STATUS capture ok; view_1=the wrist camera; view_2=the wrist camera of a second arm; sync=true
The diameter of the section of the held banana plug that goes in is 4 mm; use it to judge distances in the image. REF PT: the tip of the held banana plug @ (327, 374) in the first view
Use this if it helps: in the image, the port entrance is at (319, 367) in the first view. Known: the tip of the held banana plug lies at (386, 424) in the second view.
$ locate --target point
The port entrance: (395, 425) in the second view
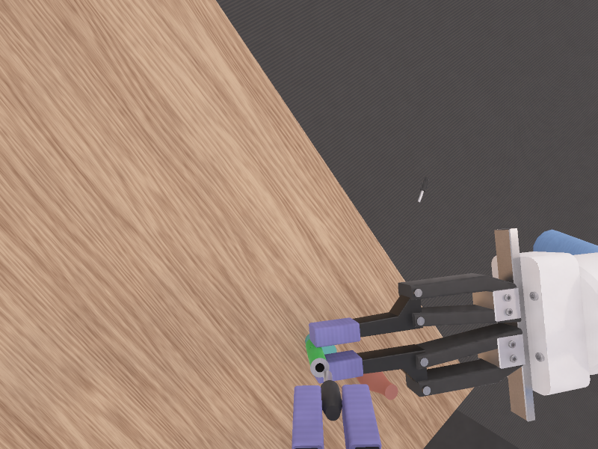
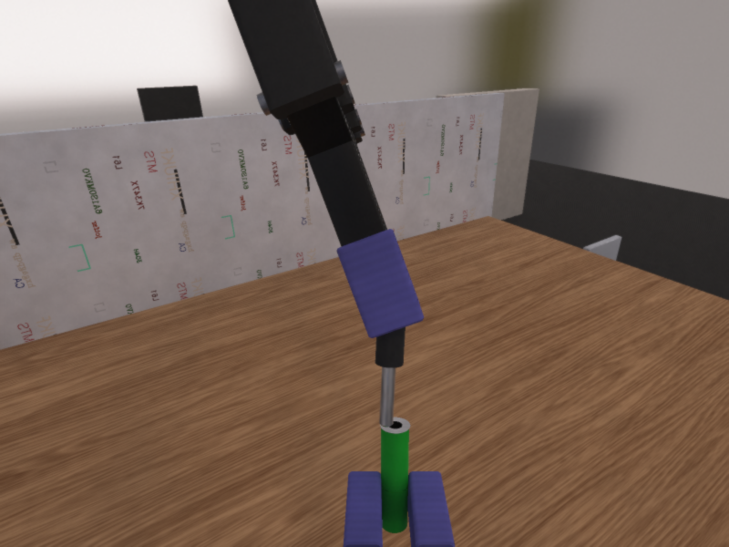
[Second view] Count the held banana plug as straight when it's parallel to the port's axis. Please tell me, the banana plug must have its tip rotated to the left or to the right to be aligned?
To the right.

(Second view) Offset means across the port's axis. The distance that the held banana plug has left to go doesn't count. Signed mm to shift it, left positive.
-3 mm

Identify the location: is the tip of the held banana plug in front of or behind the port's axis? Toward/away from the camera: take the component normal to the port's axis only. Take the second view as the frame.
in front

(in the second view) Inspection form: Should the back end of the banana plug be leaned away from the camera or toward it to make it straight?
The back end should be leaned 5° toward the camera.

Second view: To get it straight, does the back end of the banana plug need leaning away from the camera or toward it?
Toward the camera
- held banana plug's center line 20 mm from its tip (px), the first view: (329, 392)
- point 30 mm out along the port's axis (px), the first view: (329, 397)
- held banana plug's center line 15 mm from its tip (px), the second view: (388, 373)
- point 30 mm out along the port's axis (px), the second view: (396, 326)
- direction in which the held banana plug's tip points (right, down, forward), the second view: [-0.05, 0.99, 0.10]
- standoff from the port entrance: 2 mm
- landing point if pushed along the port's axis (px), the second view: (385, 430)
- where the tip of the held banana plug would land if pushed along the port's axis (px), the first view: (326, 373)

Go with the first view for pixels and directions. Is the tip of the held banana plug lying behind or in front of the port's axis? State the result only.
behind

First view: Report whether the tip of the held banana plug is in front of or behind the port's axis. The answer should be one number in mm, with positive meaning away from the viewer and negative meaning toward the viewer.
3

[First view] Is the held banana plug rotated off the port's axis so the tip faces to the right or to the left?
right

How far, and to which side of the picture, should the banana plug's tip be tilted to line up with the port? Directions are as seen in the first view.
4° to the left
